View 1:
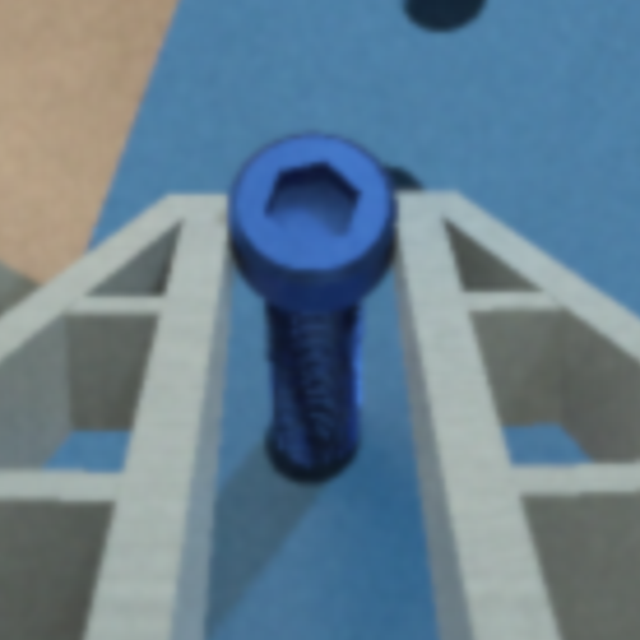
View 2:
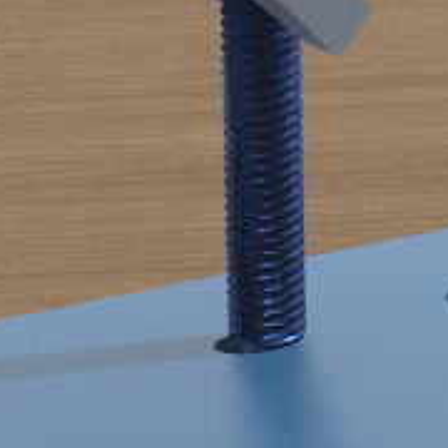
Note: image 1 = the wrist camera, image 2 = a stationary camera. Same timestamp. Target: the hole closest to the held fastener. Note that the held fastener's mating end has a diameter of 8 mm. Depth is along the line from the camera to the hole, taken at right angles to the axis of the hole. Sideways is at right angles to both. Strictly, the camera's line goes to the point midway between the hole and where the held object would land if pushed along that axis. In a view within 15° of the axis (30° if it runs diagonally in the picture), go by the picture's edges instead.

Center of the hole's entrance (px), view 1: (312,439)
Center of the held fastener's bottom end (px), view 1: (316,428)
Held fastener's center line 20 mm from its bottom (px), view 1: (314,340)
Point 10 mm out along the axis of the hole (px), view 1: (291,398)
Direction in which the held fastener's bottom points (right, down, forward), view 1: [-0.07, 0.60, 0.80]
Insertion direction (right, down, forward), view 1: [0.11, 0.59, 0.80]
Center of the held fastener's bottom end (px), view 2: (267,332)
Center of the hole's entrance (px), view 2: (258,340)
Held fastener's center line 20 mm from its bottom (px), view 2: (263,146)
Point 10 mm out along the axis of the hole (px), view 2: (247,244)
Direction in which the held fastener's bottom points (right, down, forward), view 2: [-0.04, 0.94, 0.34]
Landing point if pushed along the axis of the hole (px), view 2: (267,339)
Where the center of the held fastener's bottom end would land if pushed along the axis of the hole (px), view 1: (317,431)
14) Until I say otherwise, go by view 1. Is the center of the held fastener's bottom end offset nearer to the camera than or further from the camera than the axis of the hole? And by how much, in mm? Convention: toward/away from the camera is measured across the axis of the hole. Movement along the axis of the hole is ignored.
0 mm
